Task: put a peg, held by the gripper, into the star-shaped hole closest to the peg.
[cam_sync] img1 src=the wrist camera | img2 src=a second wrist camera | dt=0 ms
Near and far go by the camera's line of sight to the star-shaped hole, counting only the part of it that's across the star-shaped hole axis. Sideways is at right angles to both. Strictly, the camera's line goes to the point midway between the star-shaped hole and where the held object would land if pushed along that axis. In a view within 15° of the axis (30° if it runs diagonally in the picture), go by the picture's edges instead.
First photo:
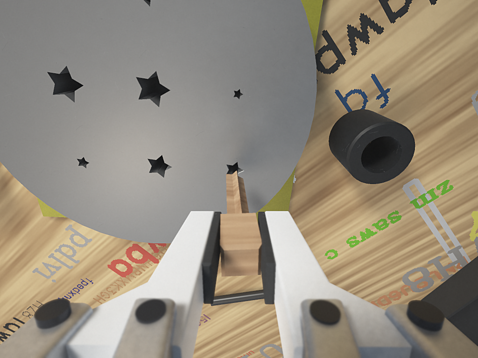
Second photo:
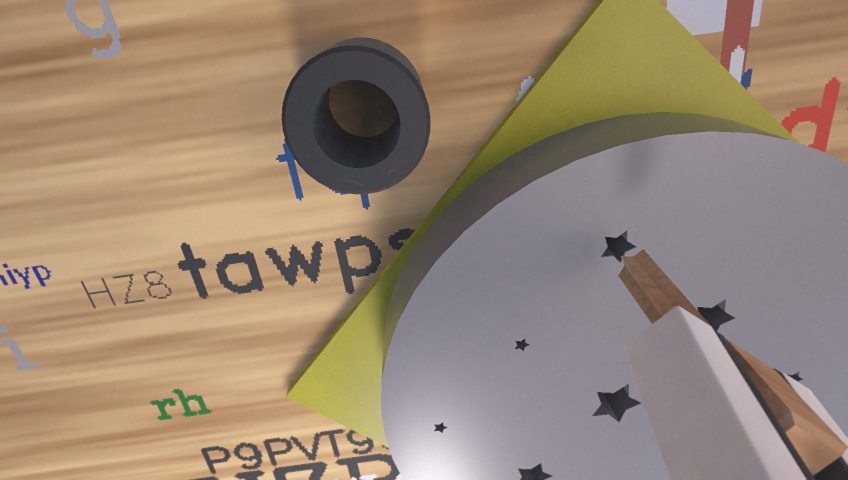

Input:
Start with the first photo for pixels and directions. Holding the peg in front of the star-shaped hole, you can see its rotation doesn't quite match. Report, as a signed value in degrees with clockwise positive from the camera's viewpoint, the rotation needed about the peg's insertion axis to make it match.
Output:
+3 degrees
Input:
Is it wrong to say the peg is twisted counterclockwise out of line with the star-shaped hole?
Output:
No
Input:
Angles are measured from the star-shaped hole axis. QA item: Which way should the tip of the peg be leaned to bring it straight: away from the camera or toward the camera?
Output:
The tip should be leaned 2° toward the camera.
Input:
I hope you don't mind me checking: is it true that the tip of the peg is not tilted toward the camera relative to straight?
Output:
Yes
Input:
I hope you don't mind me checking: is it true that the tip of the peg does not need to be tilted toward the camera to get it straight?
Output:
No
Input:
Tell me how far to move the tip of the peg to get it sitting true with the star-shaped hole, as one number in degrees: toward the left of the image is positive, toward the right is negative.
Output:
-3°
